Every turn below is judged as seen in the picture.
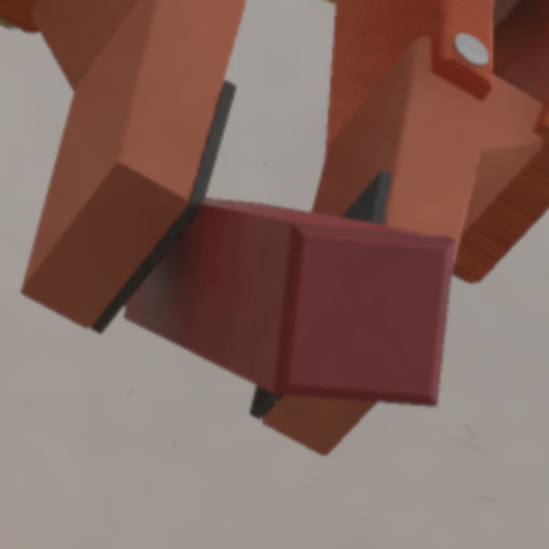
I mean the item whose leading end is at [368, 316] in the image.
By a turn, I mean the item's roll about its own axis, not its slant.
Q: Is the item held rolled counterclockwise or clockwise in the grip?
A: counterclockwise
